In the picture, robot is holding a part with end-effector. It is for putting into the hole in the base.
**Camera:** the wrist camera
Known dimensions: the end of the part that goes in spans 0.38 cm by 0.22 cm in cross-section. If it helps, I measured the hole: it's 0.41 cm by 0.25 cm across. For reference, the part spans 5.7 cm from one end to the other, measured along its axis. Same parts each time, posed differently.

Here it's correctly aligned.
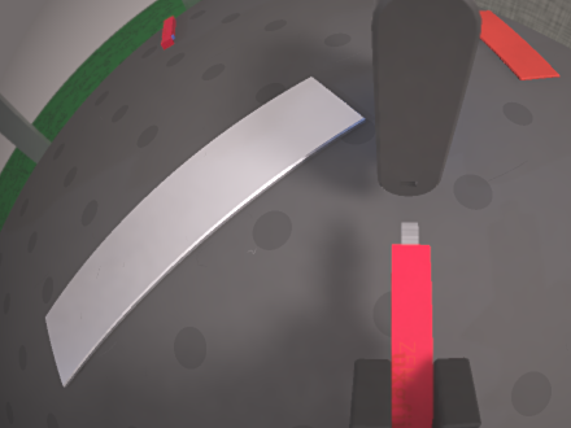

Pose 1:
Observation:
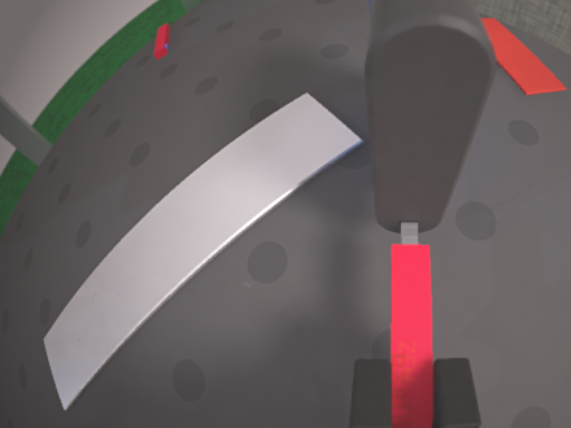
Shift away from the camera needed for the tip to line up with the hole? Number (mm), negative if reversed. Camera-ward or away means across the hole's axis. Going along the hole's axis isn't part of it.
0.0
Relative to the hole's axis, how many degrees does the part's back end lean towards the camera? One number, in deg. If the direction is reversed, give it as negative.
0
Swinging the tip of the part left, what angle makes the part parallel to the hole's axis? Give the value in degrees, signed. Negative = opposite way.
0
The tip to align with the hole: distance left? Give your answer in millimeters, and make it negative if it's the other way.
0.1
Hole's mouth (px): (408, 223)
